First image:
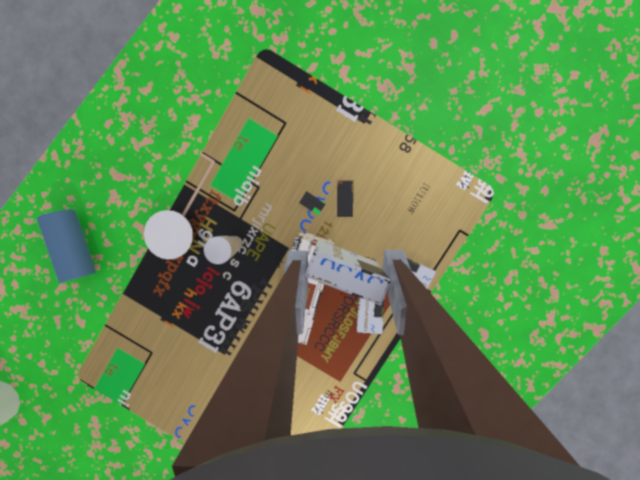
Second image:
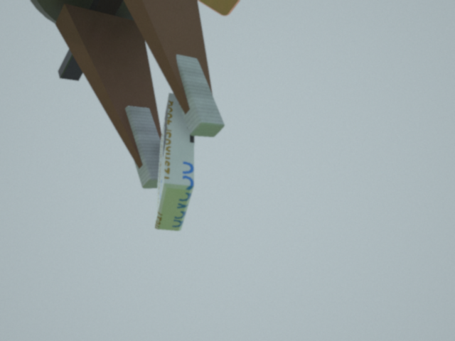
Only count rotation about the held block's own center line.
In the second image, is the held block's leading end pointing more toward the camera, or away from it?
Toward
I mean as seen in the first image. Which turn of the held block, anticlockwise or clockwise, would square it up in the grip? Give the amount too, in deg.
21° anticlockwise
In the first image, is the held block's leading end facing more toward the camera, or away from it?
Away
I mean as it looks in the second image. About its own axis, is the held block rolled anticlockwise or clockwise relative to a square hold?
Anticlockwise
